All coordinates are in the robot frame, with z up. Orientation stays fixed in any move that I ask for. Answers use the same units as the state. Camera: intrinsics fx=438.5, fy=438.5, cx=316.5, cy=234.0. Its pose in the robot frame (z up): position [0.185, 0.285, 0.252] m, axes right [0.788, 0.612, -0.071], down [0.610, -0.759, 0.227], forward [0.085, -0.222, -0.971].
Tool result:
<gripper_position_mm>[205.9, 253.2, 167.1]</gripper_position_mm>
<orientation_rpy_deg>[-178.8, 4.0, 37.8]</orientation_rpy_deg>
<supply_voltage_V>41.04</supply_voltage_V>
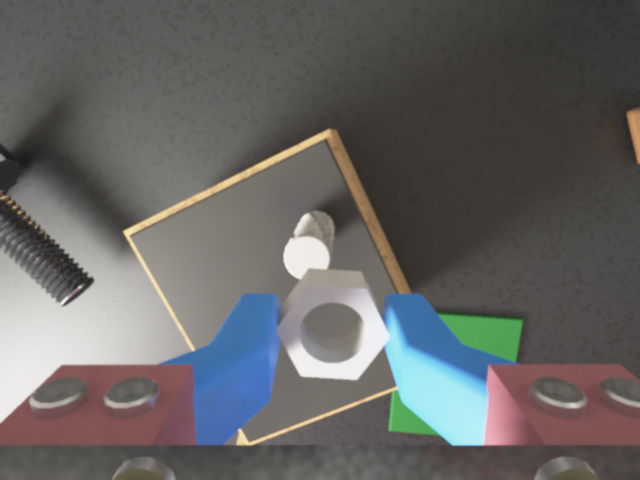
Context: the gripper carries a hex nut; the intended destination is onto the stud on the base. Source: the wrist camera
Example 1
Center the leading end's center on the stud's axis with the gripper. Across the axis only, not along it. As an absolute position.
[196.3, 254.7, 167.1]
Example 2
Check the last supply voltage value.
41.04 V
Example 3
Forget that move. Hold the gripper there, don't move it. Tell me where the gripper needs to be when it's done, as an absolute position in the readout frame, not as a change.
[205.9, 253.2, 167.1]
